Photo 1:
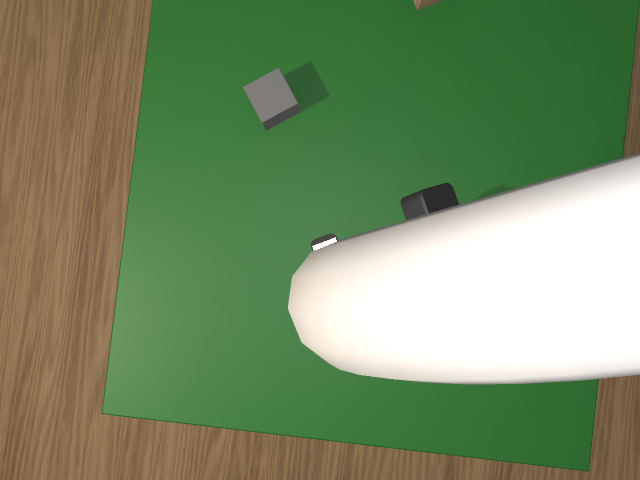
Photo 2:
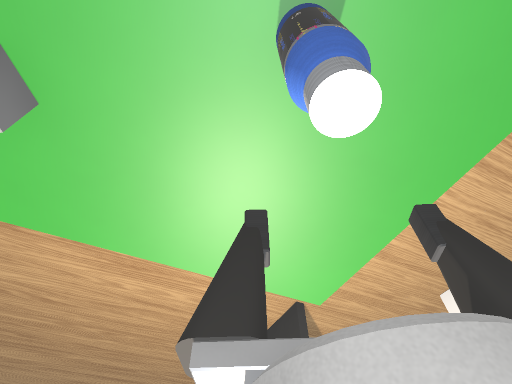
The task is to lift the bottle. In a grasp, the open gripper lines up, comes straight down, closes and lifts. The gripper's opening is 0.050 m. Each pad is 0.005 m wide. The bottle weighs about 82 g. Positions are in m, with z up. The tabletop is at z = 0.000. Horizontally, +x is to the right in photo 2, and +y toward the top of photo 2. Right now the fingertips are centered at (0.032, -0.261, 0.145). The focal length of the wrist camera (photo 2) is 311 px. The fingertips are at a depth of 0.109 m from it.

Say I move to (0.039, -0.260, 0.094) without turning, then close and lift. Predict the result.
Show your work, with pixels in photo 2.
Open fingertips: (276, 140) and (382, 137)
Their height above the table: 0.094 m
Way in: clear.
Between the pads: nothing. They close 0.006 m to the side of it.
Answer: The fingers miss it, and close on air.
